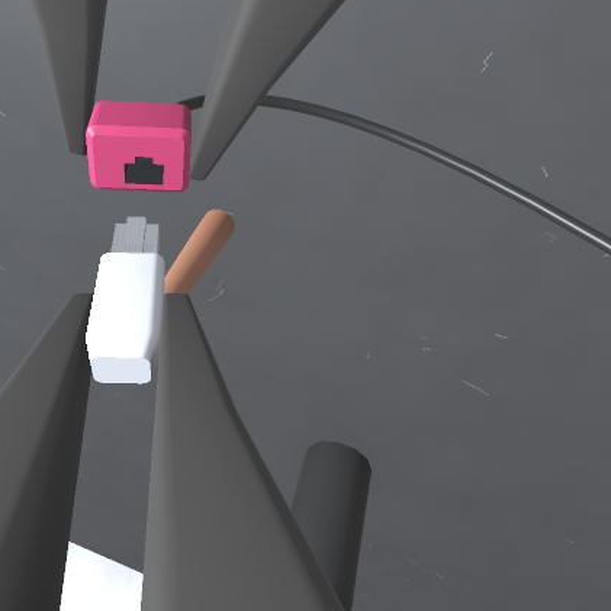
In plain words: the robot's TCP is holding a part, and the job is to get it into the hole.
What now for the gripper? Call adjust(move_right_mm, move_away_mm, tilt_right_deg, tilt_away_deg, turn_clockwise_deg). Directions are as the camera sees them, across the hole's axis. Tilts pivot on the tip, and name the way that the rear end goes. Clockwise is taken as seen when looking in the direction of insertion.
adjust(-0.4, -4.3, 0, -2, 2)

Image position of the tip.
(137, 233)

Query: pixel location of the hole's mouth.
(144, 174)

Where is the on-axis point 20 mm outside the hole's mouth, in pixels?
(139, 210)

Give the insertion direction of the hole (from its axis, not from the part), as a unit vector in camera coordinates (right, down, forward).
[0.01, -0.70, 0.72]

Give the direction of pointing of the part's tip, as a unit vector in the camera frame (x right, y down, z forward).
[0.01, -0.72, 0.70]

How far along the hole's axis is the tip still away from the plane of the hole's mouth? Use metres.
0.0245 m

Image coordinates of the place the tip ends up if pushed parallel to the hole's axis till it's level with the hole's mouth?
(143, 186)

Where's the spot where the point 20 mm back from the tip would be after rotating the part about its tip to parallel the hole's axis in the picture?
(131, 280)
